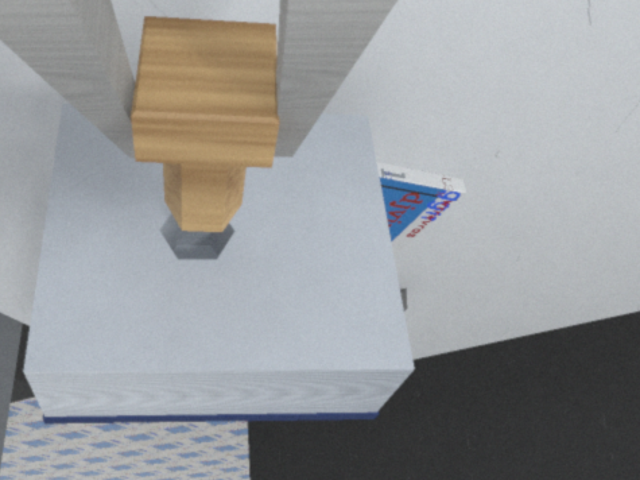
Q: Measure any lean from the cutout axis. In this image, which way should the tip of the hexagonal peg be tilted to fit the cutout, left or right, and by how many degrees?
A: Left, 2 degrees
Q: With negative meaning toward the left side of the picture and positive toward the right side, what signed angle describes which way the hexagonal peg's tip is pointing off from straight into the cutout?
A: +2°
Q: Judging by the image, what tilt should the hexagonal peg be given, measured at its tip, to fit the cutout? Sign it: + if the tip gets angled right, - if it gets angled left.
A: -2°
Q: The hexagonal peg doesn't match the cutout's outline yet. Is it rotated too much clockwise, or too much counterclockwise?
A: It's rotated too much clockwise.
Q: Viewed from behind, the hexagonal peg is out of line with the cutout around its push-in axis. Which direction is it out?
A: Clockwise
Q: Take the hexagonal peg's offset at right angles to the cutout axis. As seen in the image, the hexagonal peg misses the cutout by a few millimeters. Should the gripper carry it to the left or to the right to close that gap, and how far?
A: To the left, 1.2 mm
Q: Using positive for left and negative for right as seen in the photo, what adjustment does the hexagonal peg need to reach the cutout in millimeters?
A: +1.2 mm
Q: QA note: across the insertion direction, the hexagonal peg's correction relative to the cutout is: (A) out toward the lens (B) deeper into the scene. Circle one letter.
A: A
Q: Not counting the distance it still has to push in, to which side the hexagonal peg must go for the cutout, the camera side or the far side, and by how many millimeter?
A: To the camera side, 2.0 mm.
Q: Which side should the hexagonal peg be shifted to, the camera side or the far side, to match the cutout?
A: The camera side, 2.0 mm.
